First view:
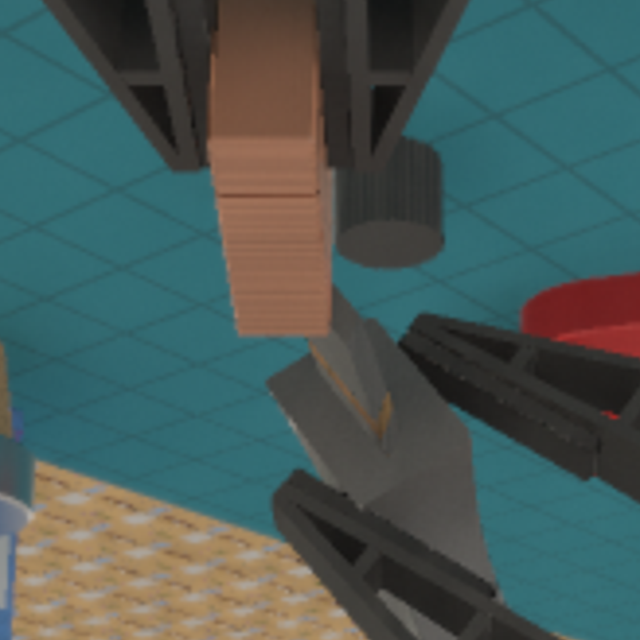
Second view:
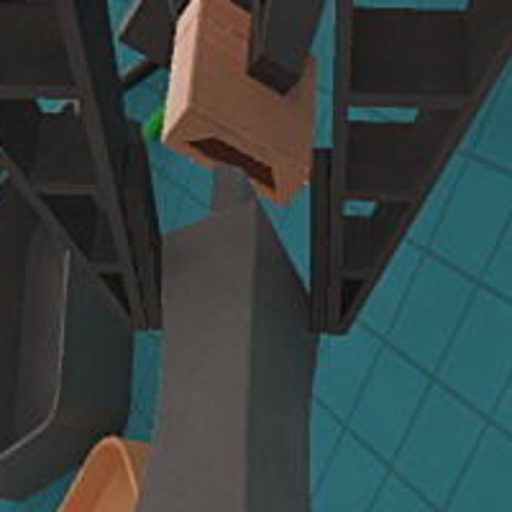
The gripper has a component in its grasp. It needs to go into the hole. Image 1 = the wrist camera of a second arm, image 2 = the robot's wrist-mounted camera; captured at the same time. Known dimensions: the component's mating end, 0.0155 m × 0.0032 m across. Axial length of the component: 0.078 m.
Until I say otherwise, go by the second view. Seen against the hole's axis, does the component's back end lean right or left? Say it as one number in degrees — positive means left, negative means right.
-1
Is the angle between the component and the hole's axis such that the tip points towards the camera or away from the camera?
Away
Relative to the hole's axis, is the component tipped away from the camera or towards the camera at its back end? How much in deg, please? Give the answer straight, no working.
12° towards
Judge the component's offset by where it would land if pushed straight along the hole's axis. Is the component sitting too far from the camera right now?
No
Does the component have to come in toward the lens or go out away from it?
out
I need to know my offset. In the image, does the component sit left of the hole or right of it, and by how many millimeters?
Right of it, 2 mm
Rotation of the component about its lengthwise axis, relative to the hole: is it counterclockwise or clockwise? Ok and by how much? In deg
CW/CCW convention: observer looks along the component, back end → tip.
32° clockwise
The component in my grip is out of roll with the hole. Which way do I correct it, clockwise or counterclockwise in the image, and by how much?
Counterclockwise, by 32°.
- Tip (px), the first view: (323, 294)
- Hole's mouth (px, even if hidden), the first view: (287, 241)
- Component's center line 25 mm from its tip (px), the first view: (374, 432)
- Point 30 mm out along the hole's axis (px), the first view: (304, 402)
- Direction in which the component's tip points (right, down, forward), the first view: [-0.19, -0.52, -0.83]
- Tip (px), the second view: (247, 198)
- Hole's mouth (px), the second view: (237, 161)
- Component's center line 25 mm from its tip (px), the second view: (242, 304)
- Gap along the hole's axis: 10 mm
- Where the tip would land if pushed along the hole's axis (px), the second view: (251, 151)
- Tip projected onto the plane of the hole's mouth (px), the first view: (319, 236)
